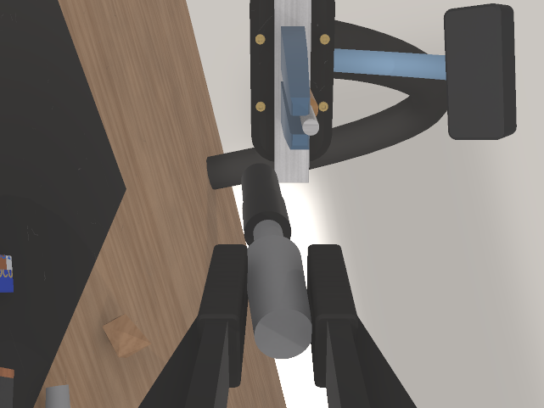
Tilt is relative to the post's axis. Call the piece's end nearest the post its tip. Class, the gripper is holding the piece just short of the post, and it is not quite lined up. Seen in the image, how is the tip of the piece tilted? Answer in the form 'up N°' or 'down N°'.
up 7°
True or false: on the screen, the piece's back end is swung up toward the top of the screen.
False
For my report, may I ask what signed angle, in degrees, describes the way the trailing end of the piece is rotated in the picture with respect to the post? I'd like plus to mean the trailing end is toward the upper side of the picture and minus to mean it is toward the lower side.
-7°
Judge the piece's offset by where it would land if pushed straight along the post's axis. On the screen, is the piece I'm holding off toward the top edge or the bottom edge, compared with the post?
bottom
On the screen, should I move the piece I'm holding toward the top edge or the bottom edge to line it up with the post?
top
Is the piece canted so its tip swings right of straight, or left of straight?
Left
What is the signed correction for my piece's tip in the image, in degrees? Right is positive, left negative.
5°
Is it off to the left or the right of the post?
left
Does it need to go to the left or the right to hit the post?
right
